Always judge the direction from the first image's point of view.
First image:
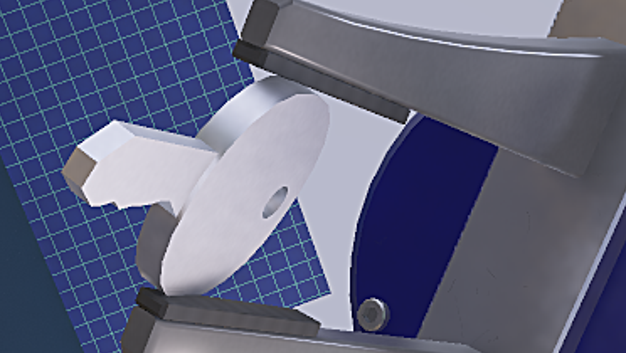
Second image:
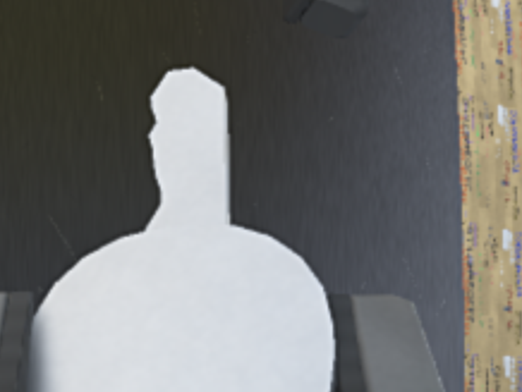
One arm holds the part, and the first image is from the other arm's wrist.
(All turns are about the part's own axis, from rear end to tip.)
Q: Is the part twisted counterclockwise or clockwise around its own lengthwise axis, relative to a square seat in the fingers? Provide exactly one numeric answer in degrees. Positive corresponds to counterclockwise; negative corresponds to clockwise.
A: -12
